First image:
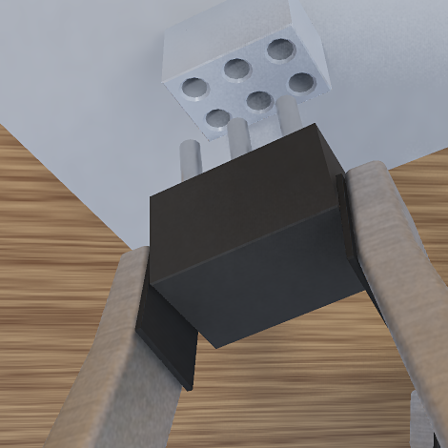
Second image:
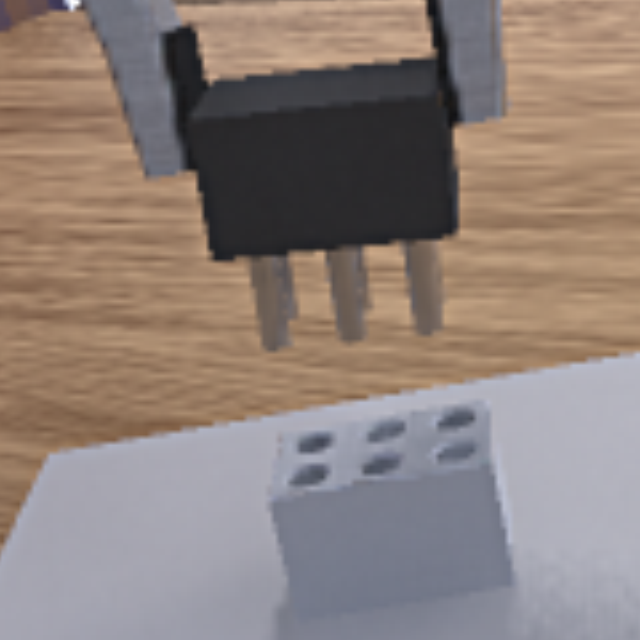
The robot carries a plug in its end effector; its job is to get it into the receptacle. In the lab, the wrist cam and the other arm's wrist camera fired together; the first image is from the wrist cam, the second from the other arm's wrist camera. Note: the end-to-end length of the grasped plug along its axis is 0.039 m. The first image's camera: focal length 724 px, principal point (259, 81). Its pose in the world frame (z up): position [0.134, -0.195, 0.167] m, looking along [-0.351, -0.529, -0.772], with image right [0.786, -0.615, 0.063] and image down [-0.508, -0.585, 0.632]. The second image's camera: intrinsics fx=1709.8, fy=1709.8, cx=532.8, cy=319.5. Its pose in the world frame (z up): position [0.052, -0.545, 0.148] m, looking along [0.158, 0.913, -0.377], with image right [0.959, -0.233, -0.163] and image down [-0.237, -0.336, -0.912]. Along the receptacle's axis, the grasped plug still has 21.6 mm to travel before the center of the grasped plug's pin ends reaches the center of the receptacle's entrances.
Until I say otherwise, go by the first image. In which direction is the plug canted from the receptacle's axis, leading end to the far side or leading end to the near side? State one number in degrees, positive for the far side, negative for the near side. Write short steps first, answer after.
If it were straight, the plug would be seen about 44° from end-on
It's seen about 42° from end-on
Its rear end leans 44 - 42 = 2° to the near side, so its leading end points to the far side
Answer: 2

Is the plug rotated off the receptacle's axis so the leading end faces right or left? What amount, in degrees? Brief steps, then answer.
Leading end at (249, 142)
30 mm back along its center line: (266, 246)
If it were straight, that would be at (257, 250)
The difference has a component of 8.8 px right
At about 5.15 px/mm, that's 8.8 / 5.15 = 1.7 mm
Its rear end leans asin(1.7 / 30) = 3° that way, so its leading end points left
Answer: 3° left

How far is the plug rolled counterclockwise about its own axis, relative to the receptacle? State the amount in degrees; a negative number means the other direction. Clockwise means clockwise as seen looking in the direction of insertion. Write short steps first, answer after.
Across its leading end, its midline runs from (196, 166) to (303, 118)
Matched to the receptacle, that would run from (197, 167) to (303, 117)
So it's rolled about 1° clockwise
Answer: -1

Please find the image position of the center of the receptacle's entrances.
(248, 87)

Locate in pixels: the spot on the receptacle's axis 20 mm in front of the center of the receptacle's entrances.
(252, 142)

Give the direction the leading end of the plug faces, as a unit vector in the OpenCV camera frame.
[-0.12, -0.60, 0.79]

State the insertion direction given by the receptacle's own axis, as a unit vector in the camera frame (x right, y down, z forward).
[-0.06, -0.63, 0.77]

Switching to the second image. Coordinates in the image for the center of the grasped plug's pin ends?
(355, 322)

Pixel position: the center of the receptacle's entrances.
(382, 446)

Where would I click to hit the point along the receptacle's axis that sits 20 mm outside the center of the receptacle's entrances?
(357, 335)

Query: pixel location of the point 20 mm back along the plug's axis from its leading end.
(337, 204)

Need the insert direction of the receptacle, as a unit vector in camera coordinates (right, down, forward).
[0.16, 0.91, 0.38]

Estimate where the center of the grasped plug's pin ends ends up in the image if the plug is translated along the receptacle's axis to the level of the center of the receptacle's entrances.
(382, 442)

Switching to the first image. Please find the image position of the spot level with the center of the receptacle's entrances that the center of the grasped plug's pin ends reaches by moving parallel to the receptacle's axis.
(244, 82)
